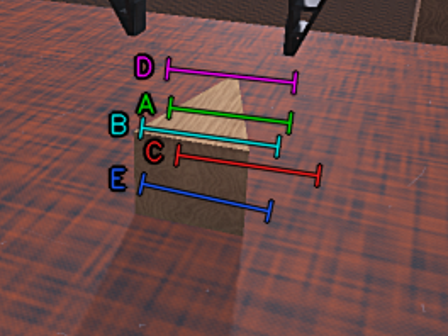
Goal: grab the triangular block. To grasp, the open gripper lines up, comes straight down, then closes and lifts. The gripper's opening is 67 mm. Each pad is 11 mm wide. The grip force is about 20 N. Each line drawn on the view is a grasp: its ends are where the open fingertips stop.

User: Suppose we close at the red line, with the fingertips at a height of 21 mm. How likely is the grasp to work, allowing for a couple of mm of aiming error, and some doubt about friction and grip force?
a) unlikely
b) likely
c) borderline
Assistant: a
